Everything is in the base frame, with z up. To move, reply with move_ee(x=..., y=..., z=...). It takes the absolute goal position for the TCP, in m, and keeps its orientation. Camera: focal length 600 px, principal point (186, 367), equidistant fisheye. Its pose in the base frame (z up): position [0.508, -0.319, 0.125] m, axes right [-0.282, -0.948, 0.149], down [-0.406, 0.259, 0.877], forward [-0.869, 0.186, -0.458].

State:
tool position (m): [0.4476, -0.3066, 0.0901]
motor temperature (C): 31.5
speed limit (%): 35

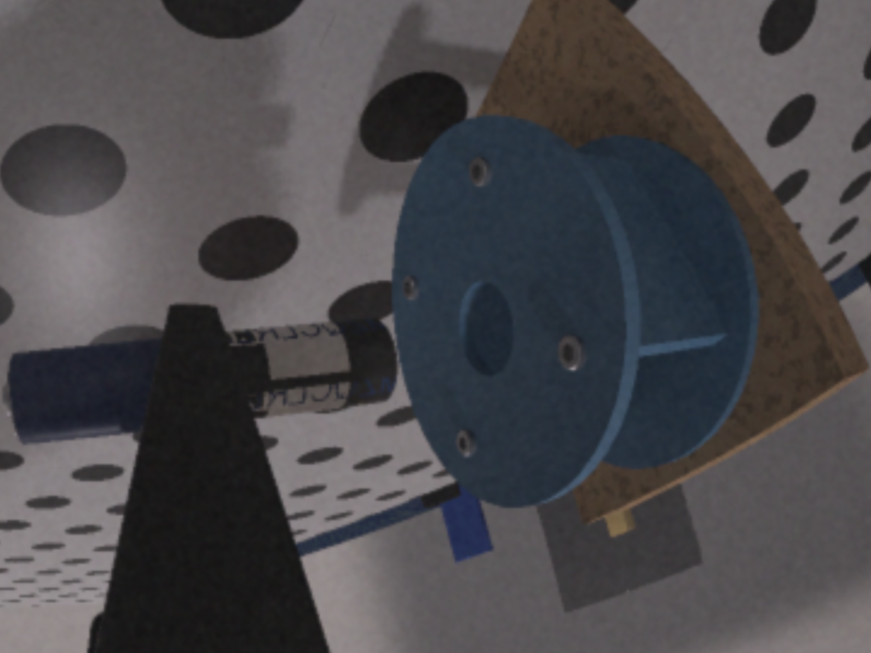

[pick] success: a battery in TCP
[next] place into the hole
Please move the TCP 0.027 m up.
move_ee(x=0.4476, y=-0.3066, z=0.1171)
